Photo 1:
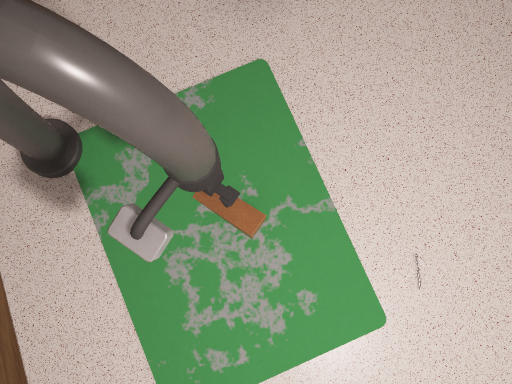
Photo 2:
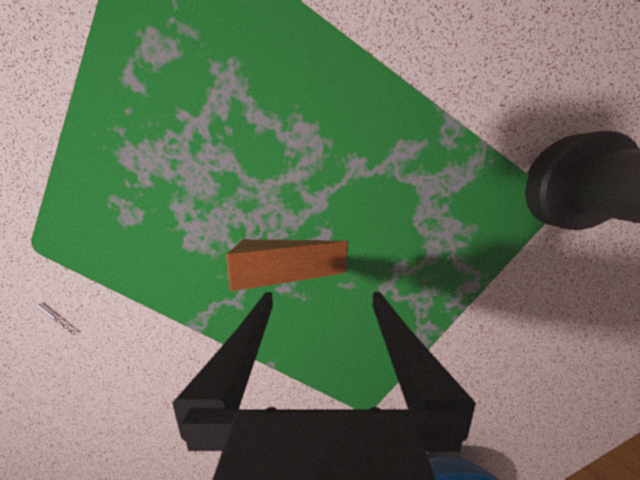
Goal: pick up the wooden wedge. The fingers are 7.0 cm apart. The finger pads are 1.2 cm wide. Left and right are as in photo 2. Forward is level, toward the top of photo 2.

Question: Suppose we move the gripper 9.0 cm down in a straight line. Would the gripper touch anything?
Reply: Yes.
